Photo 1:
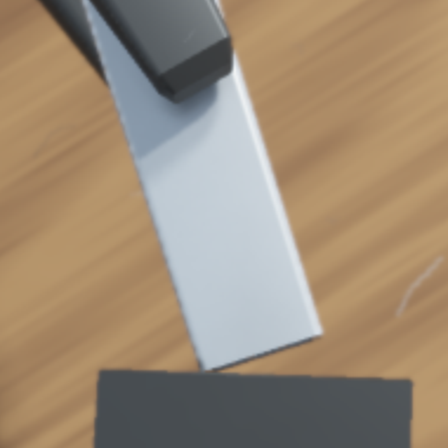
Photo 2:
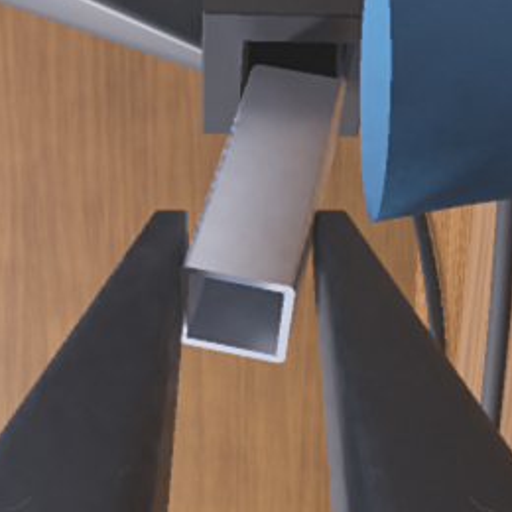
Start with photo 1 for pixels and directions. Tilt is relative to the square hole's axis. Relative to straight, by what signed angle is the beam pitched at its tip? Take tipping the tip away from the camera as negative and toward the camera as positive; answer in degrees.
-11°
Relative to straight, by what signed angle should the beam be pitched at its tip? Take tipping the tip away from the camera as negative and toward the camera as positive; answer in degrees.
+11°
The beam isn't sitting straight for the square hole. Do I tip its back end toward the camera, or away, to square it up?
Away
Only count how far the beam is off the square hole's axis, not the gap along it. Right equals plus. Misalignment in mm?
1.6 mm
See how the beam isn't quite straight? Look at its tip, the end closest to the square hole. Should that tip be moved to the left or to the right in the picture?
Left
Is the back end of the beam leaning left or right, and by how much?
Left, 21°
